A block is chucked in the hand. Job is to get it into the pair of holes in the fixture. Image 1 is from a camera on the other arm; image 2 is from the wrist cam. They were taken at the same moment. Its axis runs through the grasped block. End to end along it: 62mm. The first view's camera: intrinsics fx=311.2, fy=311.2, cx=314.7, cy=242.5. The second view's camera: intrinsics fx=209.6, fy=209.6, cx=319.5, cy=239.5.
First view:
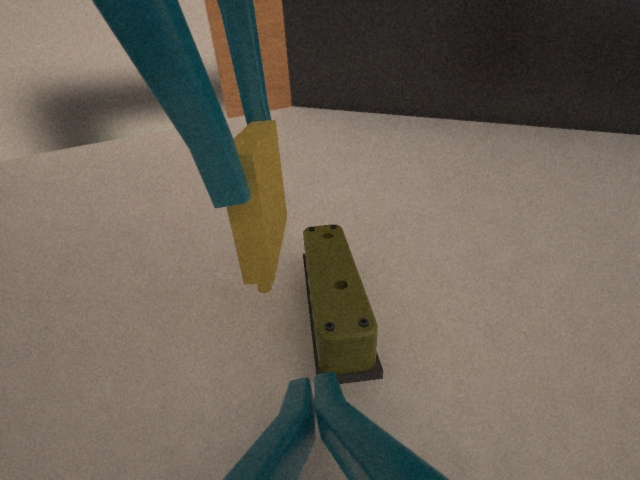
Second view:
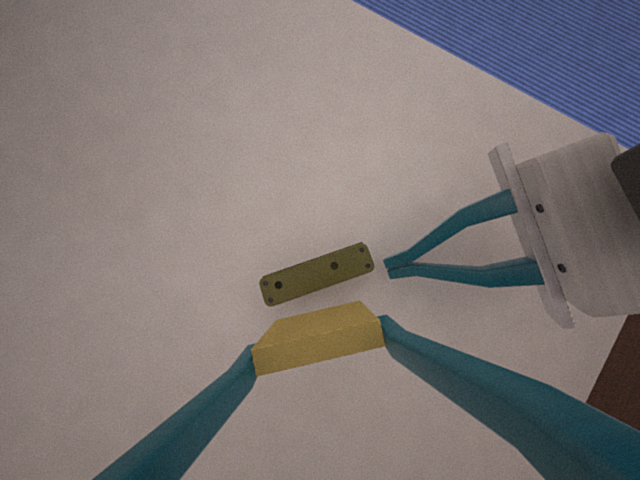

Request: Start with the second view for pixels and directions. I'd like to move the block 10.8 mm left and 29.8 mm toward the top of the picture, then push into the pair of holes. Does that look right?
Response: No. Twist the block 6 degrees counterclockwise, as seen from its tail end. Then make that move, and slide it straight in.
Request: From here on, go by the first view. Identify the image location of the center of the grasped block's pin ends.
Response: (271, 260)
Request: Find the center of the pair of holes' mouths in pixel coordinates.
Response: (333, 257)
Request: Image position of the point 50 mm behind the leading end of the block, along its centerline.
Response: (256, 163)
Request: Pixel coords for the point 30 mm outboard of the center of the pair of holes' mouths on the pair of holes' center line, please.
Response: (331, 204)
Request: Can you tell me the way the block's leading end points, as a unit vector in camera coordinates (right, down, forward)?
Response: [0.06, 0.86, 0.51]
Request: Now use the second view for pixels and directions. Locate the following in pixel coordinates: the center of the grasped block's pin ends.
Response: (320, 315)
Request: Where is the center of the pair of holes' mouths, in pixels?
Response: (306, 275)
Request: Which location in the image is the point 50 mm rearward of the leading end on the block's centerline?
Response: (318, 338)
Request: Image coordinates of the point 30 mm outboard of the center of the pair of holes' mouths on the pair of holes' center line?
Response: (302, 277)
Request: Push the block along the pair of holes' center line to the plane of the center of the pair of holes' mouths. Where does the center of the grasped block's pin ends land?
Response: (320, 314)
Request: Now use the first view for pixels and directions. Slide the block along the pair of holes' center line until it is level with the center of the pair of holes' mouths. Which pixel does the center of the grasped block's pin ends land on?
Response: (272, 264)
